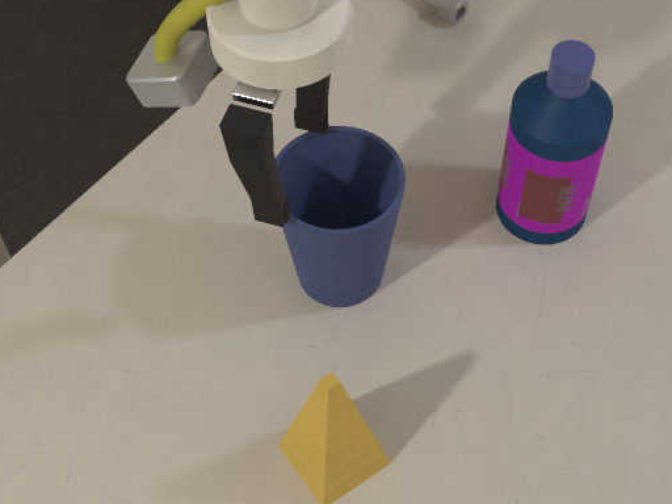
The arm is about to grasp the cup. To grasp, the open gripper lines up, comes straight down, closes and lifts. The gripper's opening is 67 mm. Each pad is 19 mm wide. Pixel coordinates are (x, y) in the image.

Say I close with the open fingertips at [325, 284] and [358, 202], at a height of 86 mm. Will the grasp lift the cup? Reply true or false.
true
